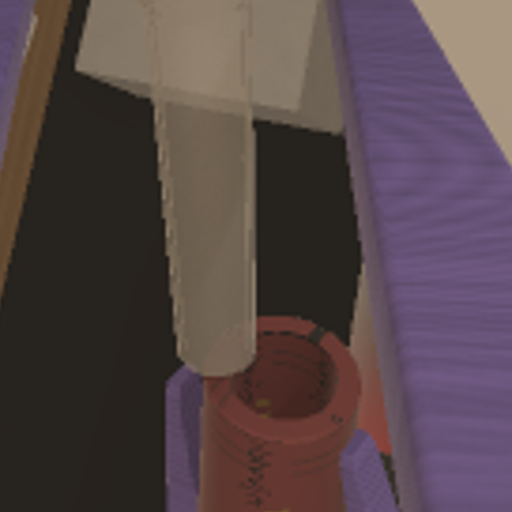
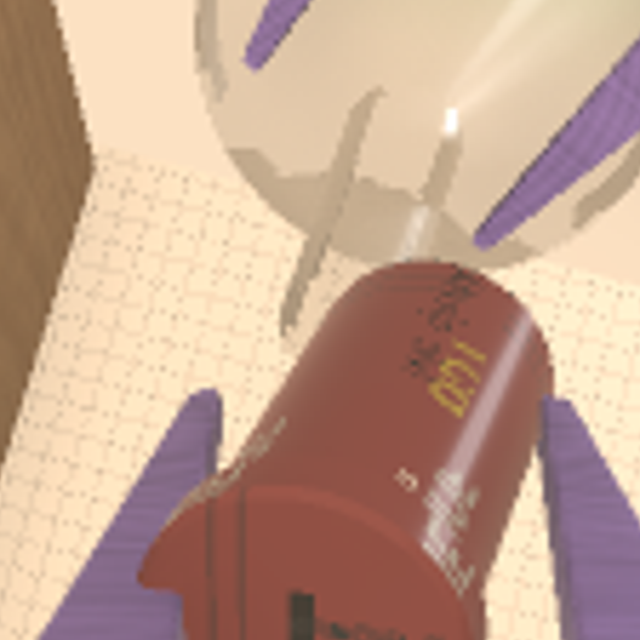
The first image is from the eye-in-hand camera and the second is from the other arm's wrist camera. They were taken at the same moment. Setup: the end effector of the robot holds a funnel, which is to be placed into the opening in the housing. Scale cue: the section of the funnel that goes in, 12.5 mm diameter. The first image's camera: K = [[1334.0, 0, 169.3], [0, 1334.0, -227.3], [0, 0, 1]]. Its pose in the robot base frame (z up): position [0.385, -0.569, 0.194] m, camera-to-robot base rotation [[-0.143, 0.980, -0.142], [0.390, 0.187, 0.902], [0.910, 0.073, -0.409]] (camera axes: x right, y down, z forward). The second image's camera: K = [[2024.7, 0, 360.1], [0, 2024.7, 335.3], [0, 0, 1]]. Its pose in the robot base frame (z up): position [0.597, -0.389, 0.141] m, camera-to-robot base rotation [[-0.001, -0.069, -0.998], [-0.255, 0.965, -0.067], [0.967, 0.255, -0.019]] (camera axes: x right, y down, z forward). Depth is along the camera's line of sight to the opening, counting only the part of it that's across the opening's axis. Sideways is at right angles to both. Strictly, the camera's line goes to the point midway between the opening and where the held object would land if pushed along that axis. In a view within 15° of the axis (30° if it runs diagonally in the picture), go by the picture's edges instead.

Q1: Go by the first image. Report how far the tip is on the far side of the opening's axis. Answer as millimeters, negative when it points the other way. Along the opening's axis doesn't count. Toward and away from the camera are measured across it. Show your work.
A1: The first image: tip at (216, 347), opening at (282, 373)
The second image: tip at (338, 326), opening at (434, 370)
Let g be the gap along the axis, d the offset away from the first image's camera, and s the offset to the right in the first image
s ≈ -8.4 mm
In the first image it looks 2.0 mm out along the axis: 0.68 g + 0.74 d + 0.02 s = 2.0
In the second image it looks -0.3 mm out along the axis: 0.48 g - 0.87 d - 0.13 s = -0.3
Solving: g = 0.9 mm, d = 2.1 mm
=> 2.1
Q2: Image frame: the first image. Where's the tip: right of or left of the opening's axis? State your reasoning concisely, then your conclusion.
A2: Tip at (216, 347), opening at (282, 373)
Gap along the axis ≈ 1.0 mm
Pushed straight in, it lands at (216, 353)
Its miss has a component of 66.9 px left
Scale that way ≈ 7.96 px/mm
Offset = 66.9 / 7.96 = 8.4 mm
=> Left
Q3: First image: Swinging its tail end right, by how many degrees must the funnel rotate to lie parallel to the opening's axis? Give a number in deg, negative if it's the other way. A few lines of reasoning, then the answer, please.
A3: Tip at (216, 347)
30 mm back along its center line: (205, 143)
If it were straight, that would be at (225, 158)
The difference has a component of 22.1 px left
At about 8.42 px/mm, that's 22.1 / 8.42 = 2.6 mm
Its tail end leans asin(2.6 / 30) = 5° that way, so its tip points right
=> 5
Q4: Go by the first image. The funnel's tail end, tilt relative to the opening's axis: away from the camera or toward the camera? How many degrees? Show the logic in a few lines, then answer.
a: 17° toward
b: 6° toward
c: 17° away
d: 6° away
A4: If it were straight, the funnel would be seen about 43° from end-on
It's seen about 49° from end-on
Its tail end leans 49 - 43 = 6° away from the camera, so its tip points toward the camera
=> d
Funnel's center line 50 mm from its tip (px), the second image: (403, 137)
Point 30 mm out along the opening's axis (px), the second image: (502, 232)
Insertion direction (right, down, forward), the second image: [-0.24, 0.42, -0.88]
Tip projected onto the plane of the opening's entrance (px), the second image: (335, 331)
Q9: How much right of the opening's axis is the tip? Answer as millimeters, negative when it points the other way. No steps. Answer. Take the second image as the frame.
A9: -8.6
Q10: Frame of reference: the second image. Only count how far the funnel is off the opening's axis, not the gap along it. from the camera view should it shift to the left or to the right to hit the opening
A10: to the right
